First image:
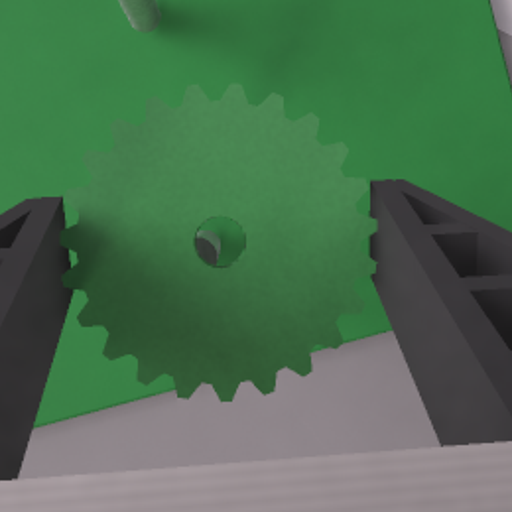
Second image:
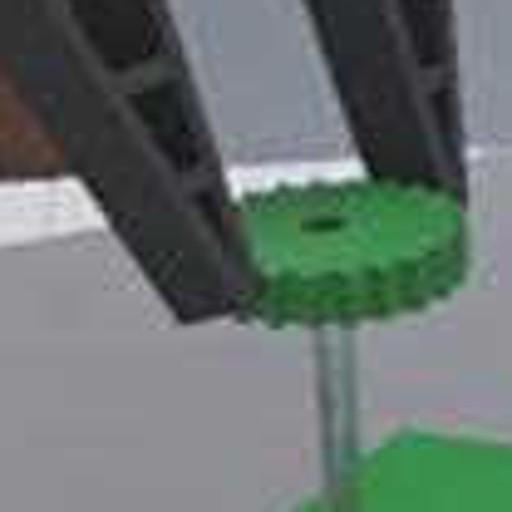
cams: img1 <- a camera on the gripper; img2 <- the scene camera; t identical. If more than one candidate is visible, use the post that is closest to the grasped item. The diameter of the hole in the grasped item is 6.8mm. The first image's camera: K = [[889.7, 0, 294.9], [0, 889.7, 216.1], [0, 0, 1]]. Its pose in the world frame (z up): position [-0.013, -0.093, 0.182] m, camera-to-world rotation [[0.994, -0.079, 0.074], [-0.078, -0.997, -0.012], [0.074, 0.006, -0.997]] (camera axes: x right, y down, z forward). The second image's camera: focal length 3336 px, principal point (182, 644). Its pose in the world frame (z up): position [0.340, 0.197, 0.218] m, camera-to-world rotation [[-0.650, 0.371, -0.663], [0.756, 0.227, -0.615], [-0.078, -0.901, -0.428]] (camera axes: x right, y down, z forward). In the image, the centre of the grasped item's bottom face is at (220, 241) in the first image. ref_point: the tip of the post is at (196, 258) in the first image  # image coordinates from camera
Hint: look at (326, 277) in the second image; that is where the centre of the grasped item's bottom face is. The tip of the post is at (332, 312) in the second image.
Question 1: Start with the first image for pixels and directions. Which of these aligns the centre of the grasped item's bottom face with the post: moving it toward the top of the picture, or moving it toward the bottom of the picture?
Down

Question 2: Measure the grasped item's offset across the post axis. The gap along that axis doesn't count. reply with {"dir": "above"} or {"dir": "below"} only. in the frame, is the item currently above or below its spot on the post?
{"dir": "above"}

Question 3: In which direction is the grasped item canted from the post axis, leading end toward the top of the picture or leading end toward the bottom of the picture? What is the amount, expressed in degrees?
1 deg down

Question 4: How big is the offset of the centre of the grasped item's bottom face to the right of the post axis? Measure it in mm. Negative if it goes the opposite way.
+3.6

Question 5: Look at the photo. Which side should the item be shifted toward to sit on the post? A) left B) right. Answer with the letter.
A
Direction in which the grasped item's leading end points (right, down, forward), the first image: [-0.08, 0.01, 1.00]
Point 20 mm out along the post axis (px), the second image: (324, 181)
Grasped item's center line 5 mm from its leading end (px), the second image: (324, 245)
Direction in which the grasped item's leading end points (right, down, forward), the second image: [0.07, 0.89, 0.45]
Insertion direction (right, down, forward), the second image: [0.08, 0.90, 0.43]
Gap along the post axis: 6.9 mm
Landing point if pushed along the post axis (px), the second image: (329, 322)
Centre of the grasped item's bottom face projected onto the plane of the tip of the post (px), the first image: (220, 239)
